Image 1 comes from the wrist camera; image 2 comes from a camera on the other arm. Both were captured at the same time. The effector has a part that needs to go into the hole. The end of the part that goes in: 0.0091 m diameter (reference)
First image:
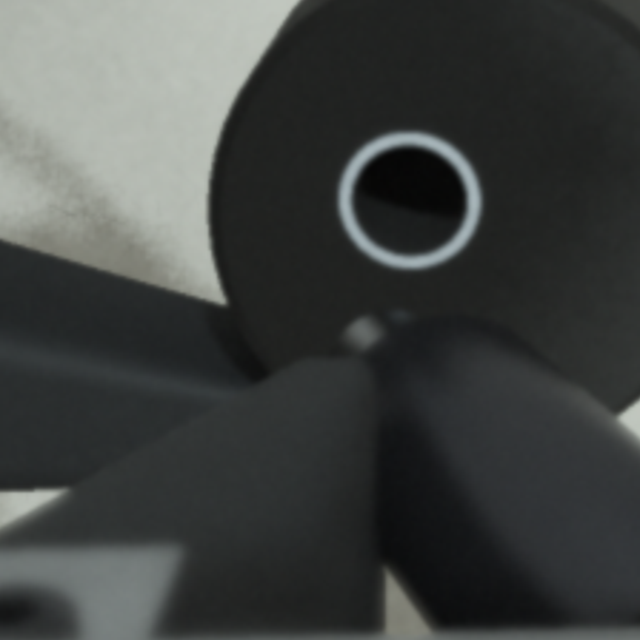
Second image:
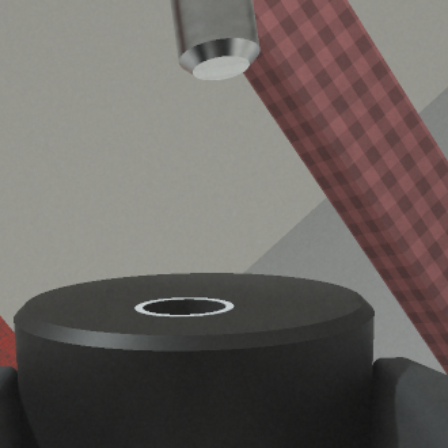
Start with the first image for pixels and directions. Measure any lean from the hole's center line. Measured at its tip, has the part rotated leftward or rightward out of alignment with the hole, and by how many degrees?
Leftward, 19.4°
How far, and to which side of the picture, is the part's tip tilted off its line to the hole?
19.4° to the left
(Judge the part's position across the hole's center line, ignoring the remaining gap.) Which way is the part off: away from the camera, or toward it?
away
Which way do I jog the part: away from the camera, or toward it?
toward
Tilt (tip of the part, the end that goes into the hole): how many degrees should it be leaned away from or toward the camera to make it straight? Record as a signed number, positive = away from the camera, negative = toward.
-6.6°
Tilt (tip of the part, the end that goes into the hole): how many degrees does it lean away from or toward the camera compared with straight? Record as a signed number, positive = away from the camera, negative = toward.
6.6°
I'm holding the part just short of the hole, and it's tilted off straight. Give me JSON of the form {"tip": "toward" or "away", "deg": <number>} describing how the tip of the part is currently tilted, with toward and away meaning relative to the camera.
{"tip": "away", "deg": 6.6}
